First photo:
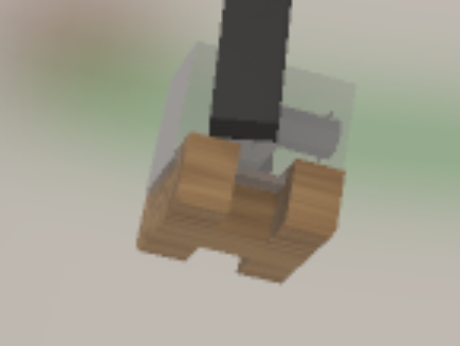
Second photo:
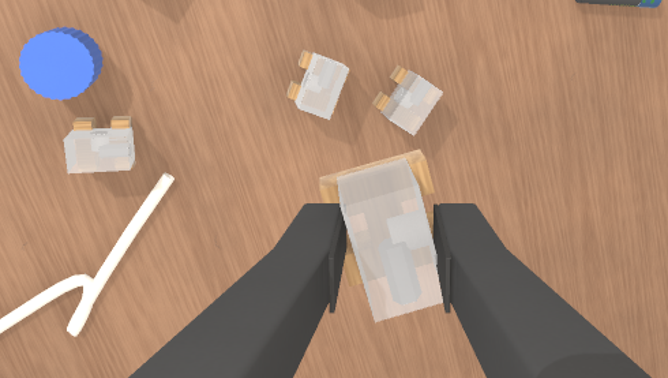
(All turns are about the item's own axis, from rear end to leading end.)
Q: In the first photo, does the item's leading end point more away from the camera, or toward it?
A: toward
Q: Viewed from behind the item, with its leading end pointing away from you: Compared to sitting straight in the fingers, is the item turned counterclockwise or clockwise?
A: counterclockwise
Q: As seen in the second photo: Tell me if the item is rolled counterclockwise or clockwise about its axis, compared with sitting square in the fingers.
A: counterclockwise
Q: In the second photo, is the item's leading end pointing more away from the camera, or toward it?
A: away
